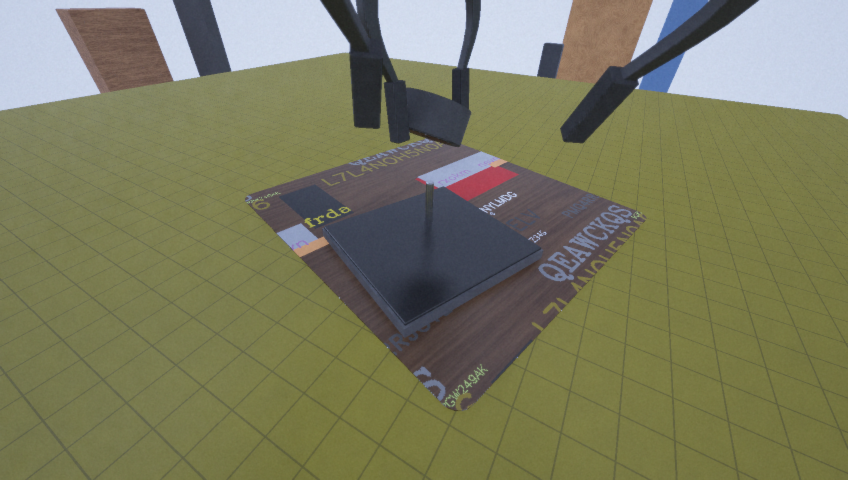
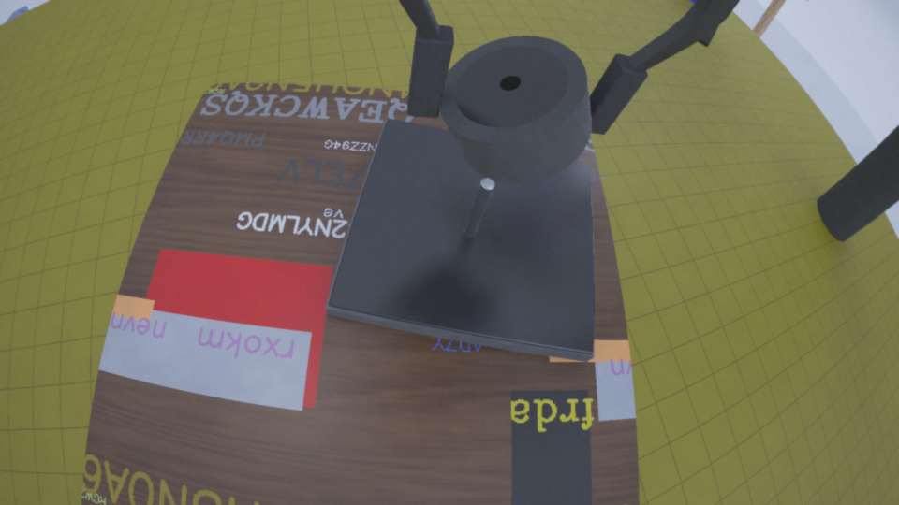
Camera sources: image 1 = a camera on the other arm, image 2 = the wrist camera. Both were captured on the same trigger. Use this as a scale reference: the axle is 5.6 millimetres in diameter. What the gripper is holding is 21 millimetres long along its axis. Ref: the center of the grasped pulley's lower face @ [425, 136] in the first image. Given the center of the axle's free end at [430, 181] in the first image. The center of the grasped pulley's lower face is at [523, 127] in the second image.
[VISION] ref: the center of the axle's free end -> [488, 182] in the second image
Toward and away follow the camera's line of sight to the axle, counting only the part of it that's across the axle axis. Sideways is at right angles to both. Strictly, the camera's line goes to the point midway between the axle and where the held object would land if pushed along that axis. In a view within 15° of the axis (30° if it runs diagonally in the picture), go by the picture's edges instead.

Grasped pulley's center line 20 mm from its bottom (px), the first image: [435, 103]
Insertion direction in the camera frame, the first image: [-0.03, 0.79, 0.61]
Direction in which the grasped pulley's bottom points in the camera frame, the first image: [-0.30, 0.92, 0.24]
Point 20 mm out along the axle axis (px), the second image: [500, 148]
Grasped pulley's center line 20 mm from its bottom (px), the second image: [511, 85]
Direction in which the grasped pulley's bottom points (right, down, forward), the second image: [0.32, 0.38, 0.87]
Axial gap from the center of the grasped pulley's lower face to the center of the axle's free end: 32 mm
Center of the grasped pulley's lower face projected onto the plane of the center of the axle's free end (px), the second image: [500, 185]
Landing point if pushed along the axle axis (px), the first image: [424, 183]
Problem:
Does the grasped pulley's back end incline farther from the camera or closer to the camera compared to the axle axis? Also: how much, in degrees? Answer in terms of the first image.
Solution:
Farther, 23 degrees
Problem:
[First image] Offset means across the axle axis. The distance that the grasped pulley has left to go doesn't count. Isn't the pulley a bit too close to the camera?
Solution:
Yes
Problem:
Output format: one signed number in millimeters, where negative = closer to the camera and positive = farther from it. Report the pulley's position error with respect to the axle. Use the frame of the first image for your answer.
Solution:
-3
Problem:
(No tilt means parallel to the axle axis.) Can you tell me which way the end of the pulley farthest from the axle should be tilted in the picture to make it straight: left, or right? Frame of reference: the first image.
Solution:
Left
